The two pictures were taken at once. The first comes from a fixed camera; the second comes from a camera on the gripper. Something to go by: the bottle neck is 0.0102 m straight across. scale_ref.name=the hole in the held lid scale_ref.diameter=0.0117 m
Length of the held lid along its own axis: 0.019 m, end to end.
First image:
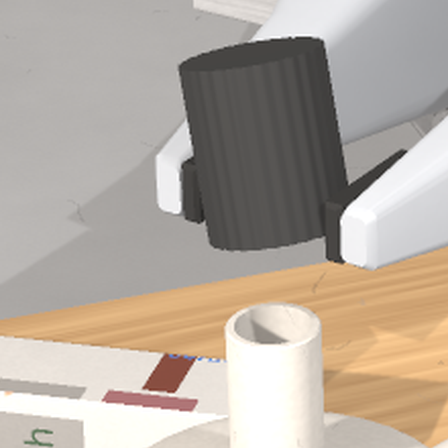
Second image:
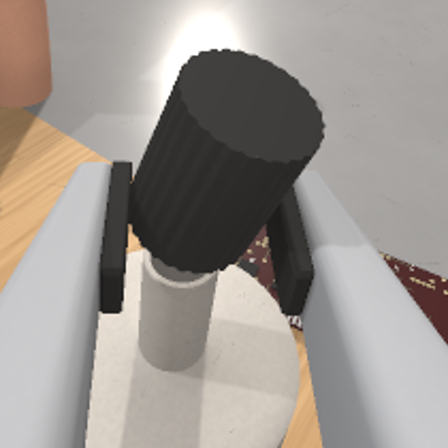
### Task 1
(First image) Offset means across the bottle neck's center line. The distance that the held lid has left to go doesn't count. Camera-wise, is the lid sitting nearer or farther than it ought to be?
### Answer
farther
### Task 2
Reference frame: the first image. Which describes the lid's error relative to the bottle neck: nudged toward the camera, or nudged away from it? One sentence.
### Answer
It's nudged away from the camera.
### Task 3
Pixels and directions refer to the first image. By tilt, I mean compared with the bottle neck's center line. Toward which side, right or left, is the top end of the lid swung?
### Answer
left
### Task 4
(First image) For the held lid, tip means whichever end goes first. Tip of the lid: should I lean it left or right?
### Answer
Left.
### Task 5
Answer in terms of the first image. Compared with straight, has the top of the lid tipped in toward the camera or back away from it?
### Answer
It has tipped 14 degrees back away from the camera.
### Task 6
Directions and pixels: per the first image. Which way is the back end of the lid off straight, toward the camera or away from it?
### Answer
Away from the camera, by 14°.
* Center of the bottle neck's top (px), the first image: (273, 324)
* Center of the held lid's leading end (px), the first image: (281, 229)
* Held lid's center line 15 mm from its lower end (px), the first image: (257, 91)
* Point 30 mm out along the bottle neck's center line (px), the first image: (263, 64)
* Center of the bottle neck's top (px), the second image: (181, 255)
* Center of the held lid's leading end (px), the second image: (189, 214)
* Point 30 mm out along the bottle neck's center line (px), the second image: (204, 60)
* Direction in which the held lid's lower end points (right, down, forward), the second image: [-0.35, 0.72, 0.60]
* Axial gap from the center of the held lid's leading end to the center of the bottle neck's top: 10 mm
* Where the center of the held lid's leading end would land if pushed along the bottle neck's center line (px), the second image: (182, 270)
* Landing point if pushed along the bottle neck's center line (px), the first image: (284, 315)
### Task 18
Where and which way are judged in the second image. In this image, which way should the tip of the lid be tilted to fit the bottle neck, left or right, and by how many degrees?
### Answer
Right, 15 degrees
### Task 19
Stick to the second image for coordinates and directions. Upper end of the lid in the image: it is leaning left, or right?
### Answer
right
